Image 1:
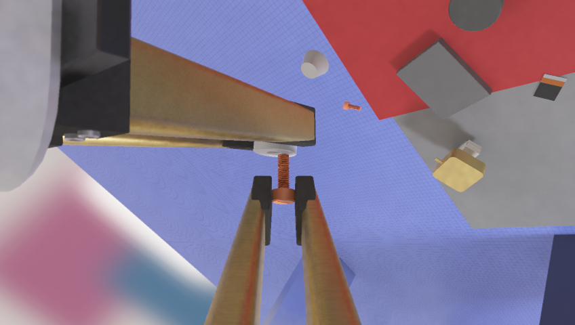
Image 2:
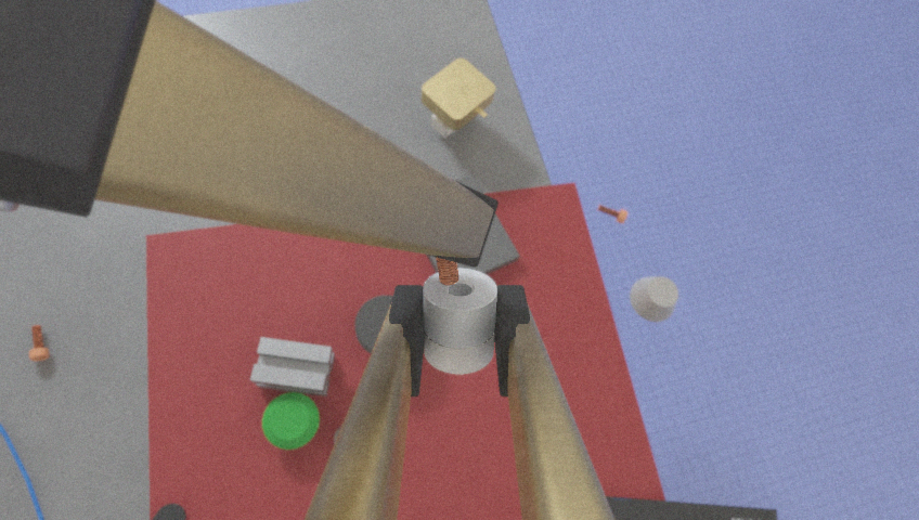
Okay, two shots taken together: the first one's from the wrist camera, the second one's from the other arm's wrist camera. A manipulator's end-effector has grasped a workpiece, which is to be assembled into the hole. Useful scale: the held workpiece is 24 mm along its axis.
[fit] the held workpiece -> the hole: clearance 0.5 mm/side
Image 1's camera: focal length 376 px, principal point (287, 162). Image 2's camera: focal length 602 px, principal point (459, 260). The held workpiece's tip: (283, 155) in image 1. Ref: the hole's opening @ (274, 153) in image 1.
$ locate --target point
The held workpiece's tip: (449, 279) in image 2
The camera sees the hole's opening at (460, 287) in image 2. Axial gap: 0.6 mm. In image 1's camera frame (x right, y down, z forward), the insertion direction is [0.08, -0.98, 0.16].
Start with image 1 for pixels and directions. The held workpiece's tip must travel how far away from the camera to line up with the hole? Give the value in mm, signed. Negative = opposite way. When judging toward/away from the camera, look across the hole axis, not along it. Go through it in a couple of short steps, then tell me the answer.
Image 1: leading end at (283, 155), hole at (274, 153)
Image 2: leading end at (449, 279), hole at (460, 287)
Let g be the gap along the axis, d the offset away from image 1's camera, and s the offset to the right in image 1
s ≈ 4.5 mm
In image 1 it looks 0.6 mm out along the axis: 0.98 g + 0.18 d = 0.6
In image 2 it looks -3.2 mm across the axis (right is positive): 0.64 d - 0.77 s = -3.2
Solving: g = 0.5 mm, d = 0.4 mm
=> -0.4
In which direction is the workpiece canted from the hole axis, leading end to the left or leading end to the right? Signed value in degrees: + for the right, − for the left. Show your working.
Leading end at (283, 155)
20 mm back along its center line: (283, 194)
If it were straight, that would be at (280, 194)
The difference has a component of 3.0 px to the right
At about 2.03 px/mm, that's 3.0 / 2.03 = 1.5 mm
Its rear end leans asin(1.5 / 20) = 4° that way, so its leading end points to the left
=> -4
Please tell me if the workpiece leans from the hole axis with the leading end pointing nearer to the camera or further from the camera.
further
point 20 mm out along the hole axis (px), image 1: (271, 192)
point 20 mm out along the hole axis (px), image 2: (461, 227)
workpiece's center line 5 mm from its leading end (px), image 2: (447, 266)
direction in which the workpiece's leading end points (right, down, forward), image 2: [0.12, 0.81, 0.57]
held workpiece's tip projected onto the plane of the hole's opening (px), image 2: (449, 281)
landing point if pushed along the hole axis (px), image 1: (283, 154)
